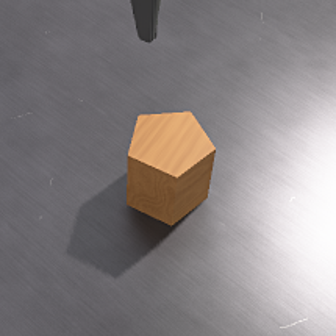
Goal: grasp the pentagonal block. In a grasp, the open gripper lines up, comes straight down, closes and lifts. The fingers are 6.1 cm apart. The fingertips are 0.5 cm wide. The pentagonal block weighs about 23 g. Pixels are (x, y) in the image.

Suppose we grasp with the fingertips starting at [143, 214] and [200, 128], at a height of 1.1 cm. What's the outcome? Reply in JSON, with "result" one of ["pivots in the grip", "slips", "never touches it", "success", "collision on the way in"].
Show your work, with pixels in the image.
Way in: clear.
The fingers overlap it by 2.7 cm from their tips.
Width at the pads: 3.7 cm
Once gripped, the pads press on it head-on.
Weight: about 23 g
Center of mass: [167, 166], 0.3 cm horizontally from the middle of where it's gripped
The pads can hold that.
Answer: {"result": "success"}
